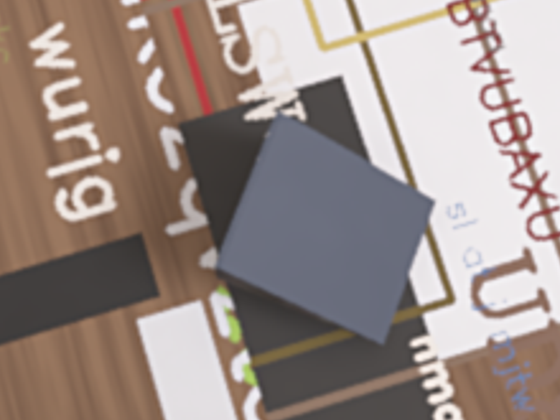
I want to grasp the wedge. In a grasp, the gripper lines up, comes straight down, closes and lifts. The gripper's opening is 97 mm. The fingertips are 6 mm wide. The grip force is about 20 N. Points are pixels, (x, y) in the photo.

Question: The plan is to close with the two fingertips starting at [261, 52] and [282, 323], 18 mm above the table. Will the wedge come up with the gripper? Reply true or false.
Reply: false
